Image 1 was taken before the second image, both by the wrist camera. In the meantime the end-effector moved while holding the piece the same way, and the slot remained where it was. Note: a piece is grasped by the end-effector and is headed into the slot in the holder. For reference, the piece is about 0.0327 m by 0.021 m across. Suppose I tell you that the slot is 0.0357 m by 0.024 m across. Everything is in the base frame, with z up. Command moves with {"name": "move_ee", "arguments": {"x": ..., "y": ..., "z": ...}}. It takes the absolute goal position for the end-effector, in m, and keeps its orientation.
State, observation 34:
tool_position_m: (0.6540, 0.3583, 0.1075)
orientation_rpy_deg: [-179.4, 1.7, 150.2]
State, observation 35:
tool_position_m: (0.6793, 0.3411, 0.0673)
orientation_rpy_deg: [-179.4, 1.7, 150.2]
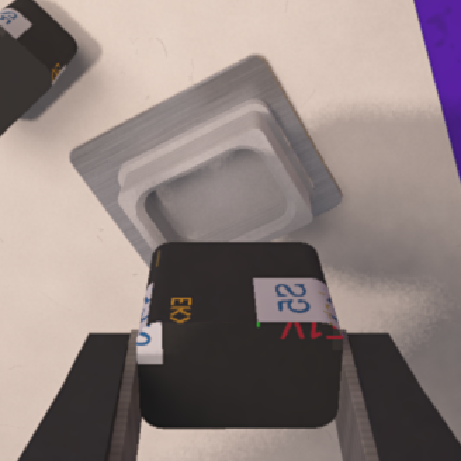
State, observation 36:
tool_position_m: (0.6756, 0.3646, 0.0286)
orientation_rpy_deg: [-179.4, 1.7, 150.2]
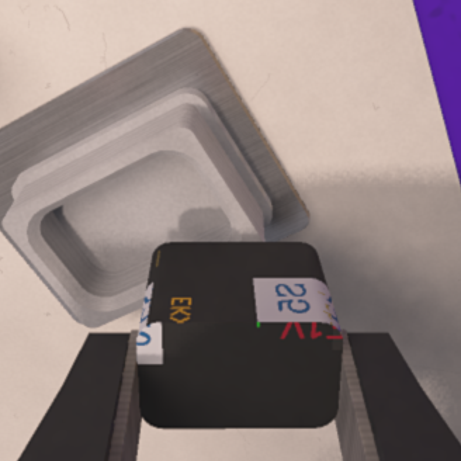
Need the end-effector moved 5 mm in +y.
{"name": "move_ee", "arguments": {"x": 0.6756, "y": 0.3696, "z": 0.0286}}
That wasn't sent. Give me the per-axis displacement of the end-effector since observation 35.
(-0.0037, 0.0235, -0.0387)
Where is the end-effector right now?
(0.6756, 0.3646, 0.0286)
